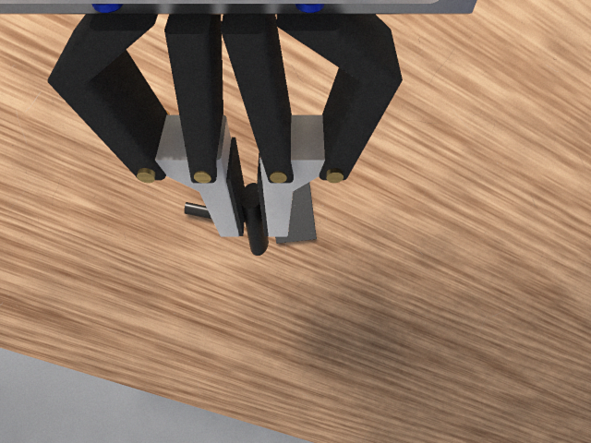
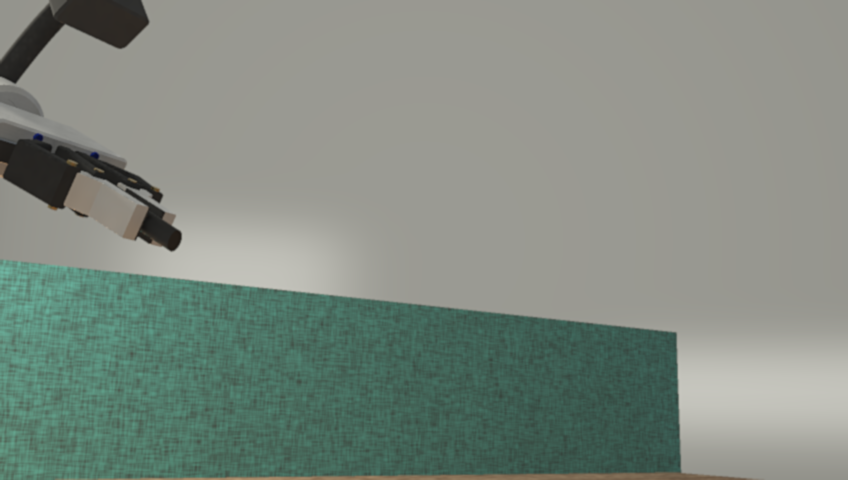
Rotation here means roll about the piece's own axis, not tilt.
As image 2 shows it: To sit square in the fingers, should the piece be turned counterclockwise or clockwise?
Clockwise
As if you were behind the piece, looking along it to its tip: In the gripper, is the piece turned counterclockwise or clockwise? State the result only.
Clockwise
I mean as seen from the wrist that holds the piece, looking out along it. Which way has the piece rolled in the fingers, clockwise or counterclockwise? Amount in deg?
8° clockwise
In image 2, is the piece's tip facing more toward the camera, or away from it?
Toward
